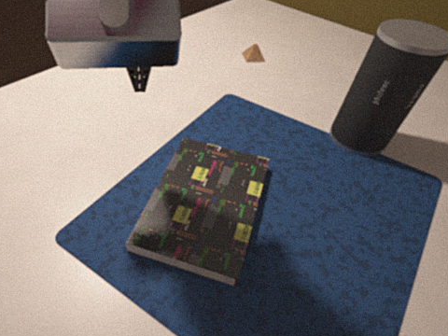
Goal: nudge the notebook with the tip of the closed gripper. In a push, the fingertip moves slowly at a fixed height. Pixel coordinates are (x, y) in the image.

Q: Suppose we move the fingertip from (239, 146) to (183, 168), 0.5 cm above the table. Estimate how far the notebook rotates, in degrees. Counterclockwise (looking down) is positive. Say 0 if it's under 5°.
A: 25
